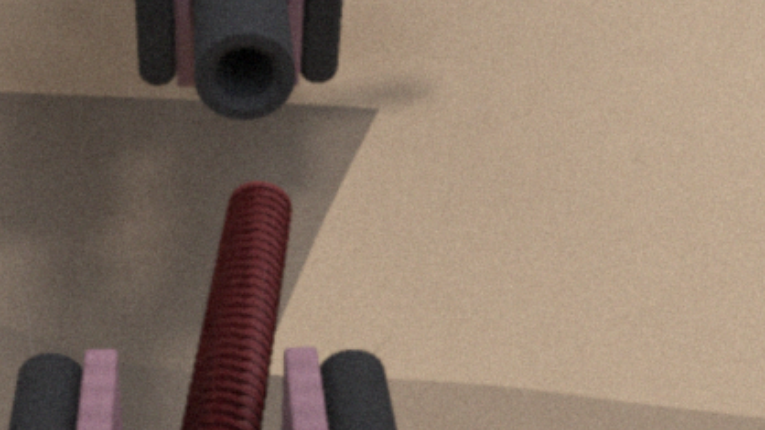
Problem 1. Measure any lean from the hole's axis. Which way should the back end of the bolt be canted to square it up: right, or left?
It should be canted right.
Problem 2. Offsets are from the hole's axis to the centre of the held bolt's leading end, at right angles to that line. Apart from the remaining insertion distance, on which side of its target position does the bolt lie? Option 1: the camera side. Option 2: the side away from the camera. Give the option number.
1
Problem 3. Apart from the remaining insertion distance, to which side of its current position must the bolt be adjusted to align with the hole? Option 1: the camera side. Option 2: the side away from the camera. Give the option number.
2
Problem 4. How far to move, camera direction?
1 mm away from the camera.
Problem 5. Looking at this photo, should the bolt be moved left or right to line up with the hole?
It should be moved left.
